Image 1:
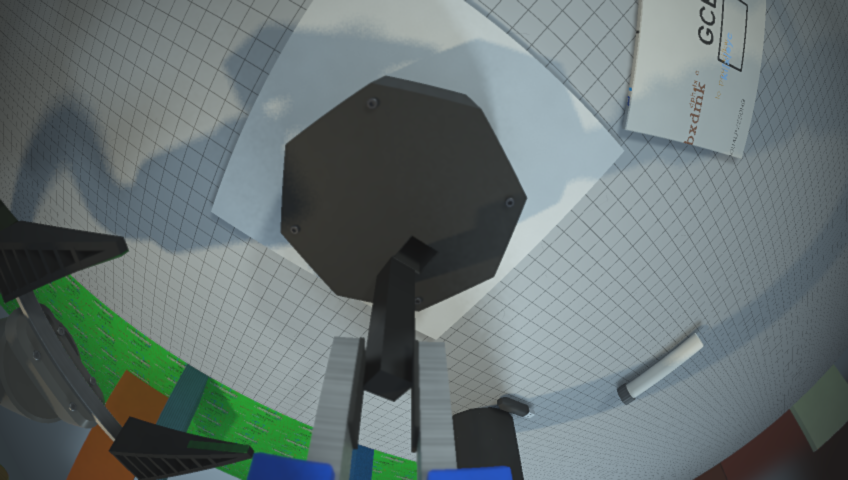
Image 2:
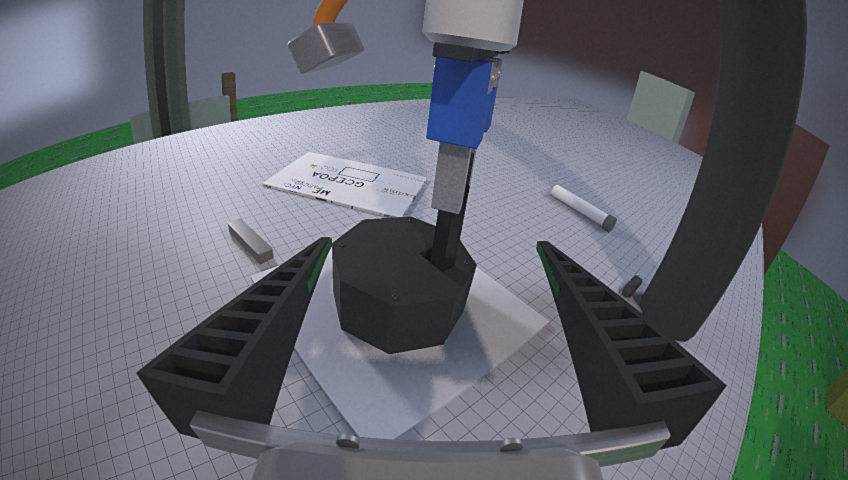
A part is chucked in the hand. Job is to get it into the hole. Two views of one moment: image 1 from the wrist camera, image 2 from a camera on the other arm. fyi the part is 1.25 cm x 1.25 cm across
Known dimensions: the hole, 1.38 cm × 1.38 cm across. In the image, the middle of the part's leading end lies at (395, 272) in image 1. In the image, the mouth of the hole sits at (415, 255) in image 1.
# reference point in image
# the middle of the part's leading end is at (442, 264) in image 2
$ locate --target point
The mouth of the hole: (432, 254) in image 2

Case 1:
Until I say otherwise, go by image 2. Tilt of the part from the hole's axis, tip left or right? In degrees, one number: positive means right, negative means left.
+1.7
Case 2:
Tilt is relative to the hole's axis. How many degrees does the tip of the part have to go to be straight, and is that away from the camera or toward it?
1.7°, away from the camera
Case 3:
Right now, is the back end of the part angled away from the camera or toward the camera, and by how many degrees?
Away from the camera, 1.7 degrees
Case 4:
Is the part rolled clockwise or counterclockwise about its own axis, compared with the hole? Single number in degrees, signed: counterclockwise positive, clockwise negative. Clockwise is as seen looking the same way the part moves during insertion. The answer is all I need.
+0.6
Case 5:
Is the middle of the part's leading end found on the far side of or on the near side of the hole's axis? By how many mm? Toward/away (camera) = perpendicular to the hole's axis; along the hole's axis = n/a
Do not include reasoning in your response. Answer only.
near side, 9.9 mm
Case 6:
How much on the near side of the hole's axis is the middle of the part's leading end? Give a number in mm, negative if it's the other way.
+9.9
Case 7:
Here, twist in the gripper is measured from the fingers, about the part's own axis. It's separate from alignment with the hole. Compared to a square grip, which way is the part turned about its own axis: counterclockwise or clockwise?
clockwise
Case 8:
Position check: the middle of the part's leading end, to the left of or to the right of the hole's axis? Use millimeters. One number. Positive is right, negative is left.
+8.5
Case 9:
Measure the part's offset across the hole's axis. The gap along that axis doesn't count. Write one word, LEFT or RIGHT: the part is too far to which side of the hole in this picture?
RIGHT
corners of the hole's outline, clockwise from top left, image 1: (412, 236), (437, 252), (419, 273), (394, 258)
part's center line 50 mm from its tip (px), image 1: (389, 356)
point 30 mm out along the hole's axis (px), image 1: (414, 300)
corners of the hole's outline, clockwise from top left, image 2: (419, 252), (433, 247), (445, 256), (431, 262)
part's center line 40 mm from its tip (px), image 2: (450, 215)
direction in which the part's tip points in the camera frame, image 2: [-0.11, 0.84, 0.54]
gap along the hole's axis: 0.4 mm
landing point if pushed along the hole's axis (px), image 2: (442, 265)
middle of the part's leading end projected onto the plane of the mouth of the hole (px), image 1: (395, 272)
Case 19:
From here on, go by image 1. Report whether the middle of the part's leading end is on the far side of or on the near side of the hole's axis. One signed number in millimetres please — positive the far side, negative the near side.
+10.1
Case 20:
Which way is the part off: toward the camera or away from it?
Away from the camera, 10.1 mm.
